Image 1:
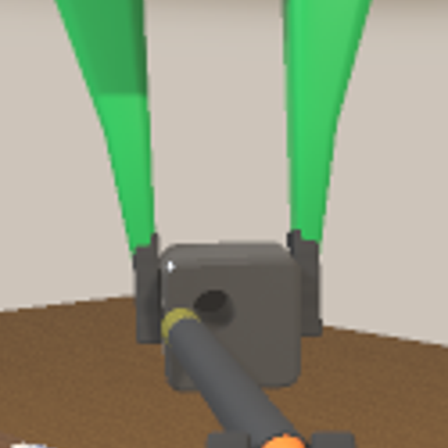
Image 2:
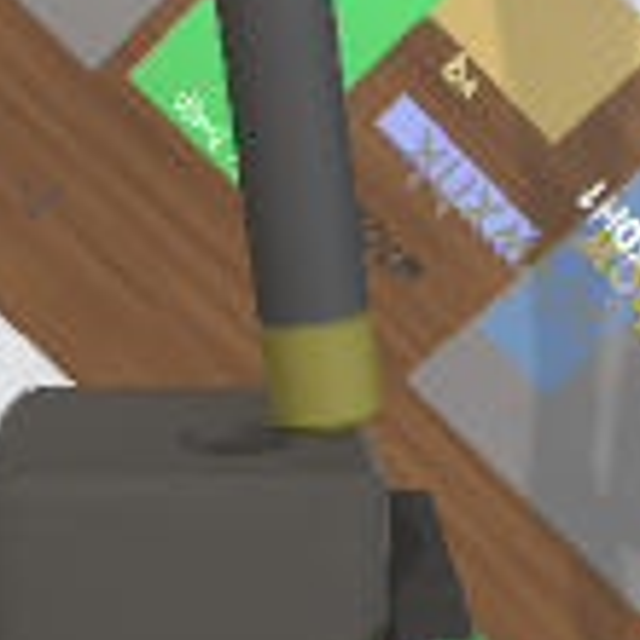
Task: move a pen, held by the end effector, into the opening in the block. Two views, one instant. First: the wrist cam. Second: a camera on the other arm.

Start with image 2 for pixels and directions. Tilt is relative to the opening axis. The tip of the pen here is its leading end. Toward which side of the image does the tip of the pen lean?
Right
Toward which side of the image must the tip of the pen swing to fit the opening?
Left
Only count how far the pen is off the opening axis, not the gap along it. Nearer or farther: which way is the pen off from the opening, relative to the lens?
Farther
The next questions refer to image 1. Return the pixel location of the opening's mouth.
(214, 311)
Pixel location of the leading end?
(180, 327)
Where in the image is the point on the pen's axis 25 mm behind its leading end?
(199, 352)
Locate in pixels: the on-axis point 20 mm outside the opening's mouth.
(220, 331)
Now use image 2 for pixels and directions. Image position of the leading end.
(327, 420)
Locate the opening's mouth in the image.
(234, 438)
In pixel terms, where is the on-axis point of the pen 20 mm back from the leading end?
(301, 216)
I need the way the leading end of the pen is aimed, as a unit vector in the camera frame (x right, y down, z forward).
[0.15, 0.96, 0.25]
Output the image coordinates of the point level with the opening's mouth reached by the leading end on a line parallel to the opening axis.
(327, 428)
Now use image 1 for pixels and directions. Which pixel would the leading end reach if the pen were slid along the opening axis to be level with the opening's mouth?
(180, 326)
